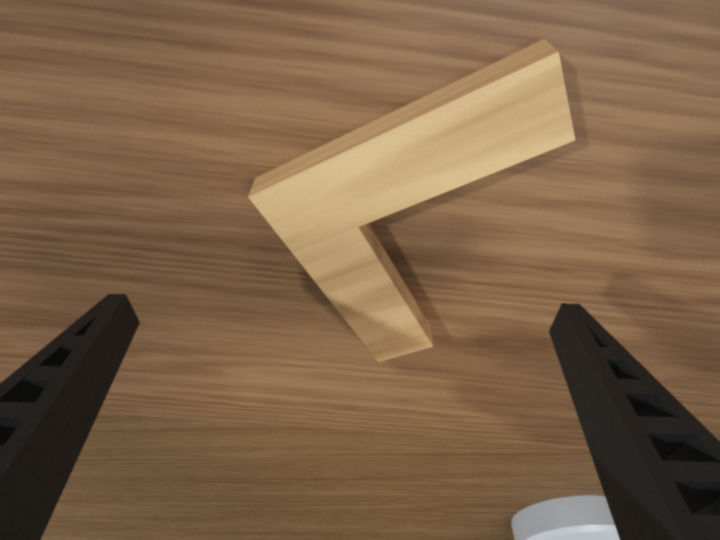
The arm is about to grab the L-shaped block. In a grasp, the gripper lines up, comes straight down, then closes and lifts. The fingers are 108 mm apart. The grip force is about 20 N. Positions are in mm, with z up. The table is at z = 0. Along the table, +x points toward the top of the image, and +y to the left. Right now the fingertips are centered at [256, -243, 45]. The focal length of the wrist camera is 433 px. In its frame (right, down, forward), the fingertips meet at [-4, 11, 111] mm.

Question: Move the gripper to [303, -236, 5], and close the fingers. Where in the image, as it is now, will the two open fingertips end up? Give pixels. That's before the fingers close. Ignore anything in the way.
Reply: [103, 67] and [531, 74]

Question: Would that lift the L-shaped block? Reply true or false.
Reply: false
